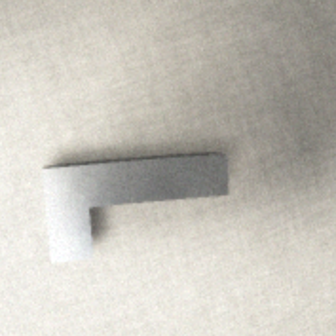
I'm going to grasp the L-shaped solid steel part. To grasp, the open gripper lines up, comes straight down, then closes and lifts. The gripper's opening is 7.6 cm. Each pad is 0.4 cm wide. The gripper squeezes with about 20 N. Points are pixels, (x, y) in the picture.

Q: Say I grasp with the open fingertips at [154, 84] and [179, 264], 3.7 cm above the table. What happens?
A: The fingers miss it, and close on air.
